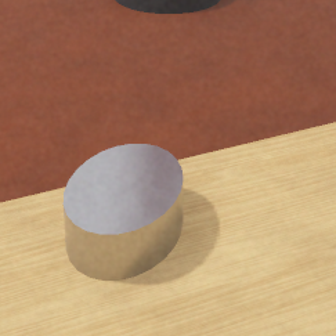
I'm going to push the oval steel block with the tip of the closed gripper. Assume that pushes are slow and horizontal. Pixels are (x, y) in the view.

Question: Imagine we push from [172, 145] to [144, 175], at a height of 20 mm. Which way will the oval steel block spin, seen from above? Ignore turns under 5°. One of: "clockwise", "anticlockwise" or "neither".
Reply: neither
